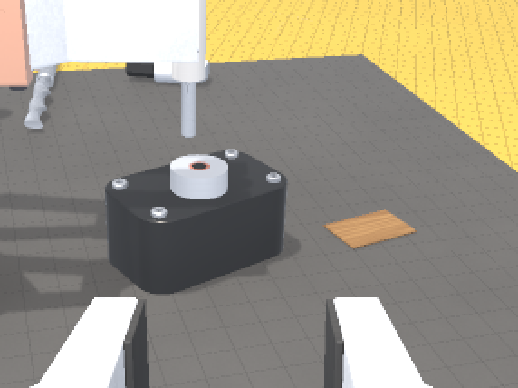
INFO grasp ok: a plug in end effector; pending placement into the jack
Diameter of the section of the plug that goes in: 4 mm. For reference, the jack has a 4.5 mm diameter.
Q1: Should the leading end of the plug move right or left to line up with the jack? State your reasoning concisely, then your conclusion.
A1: Leading end at (188, 136), jack at (199, 166)
Gap along the axis ≈ 9.5 mm
Pushed straight in, it lands at (188, 165)
Its miss has a component of 11.1 px left
Scale that way ≈ 3.39 px/mm
Offset = 11.1 / 3.39 = 3.3 mm
Final answer: right
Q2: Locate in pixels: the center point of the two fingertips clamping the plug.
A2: (199, 7)
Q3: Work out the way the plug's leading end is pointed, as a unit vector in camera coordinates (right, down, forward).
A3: [-0.04, 0.87, 0.49]
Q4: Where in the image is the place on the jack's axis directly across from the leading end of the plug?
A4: (199, 136)
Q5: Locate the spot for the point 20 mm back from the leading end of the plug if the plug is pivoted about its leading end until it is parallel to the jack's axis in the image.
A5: (188, 69)
